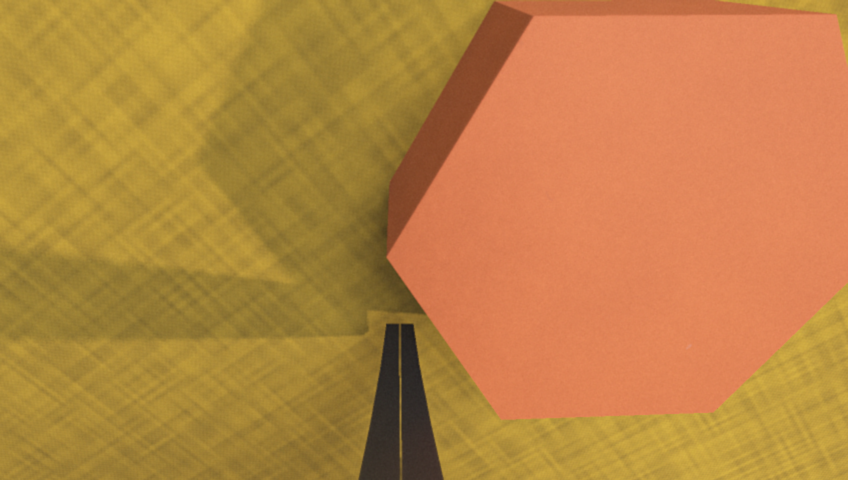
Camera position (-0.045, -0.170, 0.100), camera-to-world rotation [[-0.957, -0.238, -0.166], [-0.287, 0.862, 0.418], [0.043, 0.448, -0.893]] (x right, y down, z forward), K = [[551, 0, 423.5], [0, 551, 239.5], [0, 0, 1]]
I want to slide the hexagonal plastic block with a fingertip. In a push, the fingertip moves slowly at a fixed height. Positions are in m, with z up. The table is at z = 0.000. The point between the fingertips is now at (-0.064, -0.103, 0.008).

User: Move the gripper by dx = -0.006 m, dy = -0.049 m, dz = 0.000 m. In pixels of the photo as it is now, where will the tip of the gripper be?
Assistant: (511, 119)

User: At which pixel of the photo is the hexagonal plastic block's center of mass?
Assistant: (605, 210)

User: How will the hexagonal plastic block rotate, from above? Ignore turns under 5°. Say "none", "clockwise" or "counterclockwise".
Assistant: clockwise

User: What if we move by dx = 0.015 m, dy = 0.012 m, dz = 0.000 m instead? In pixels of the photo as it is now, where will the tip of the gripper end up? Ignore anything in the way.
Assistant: (317, 369)

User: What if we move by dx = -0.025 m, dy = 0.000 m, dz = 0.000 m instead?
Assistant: (514, 365)

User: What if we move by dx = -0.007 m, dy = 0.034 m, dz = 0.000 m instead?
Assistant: (388, 460)
